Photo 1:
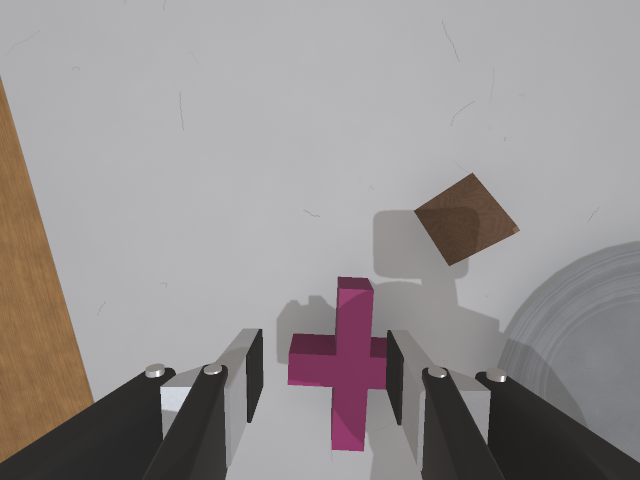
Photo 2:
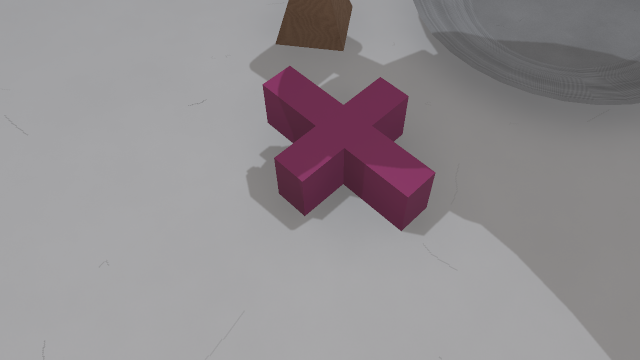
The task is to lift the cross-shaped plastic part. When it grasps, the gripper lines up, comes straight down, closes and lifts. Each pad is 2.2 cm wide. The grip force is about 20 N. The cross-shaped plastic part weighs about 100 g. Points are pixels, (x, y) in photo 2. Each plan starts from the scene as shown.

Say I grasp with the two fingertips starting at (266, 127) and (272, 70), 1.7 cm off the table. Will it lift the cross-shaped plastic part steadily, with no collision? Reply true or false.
false

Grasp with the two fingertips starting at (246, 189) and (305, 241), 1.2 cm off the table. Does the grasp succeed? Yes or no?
No

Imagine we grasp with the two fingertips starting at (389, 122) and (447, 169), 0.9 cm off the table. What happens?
A finger hits the cross-shaped plastic part on the way in.

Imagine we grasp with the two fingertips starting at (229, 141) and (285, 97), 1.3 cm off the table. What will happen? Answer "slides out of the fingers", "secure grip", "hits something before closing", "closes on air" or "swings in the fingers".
hits something before closing

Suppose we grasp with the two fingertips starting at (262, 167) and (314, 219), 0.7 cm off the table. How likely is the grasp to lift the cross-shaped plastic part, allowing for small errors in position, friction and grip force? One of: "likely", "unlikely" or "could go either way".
likely
